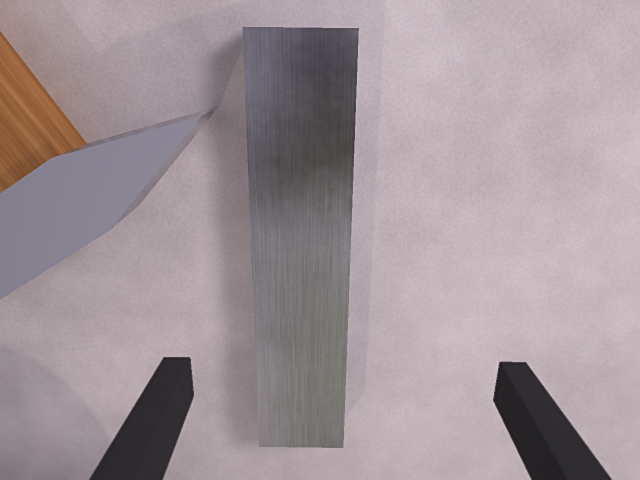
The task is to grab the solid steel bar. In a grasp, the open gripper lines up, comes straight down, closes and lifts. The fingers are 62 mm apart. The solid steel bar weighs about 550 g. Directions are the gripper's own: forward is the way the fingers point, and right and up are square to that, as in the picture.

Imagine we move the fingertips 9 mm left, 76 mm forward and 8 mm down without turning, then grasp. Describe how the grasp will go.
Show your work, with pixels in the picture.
Open fingertips: (220, 265) and (397, 267)
Their height above the table: 7 mm
Way in: clear.
The fingers overlap it by 7 mm from their tips.
Width at the pads: 32 mm
Once gripped, the pads press on it head-on.
Weight: about 550 g
Center of mass: (301, 262), 1 mm horizontally from the middle of where it's gripped
The pads can hold that.
Answer: It's held firmly, and lifts cleanly.
